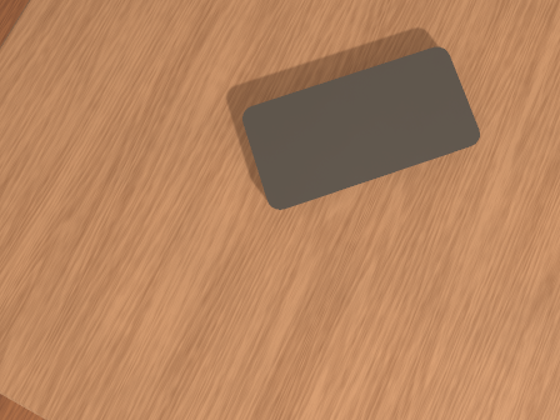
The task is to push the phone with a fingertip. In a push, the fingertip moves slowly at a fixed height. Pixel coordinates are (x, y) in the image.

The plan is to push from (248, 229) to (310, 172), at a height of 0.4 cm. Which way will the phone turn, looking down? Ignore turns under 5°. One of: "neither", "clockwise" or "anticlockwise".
neither
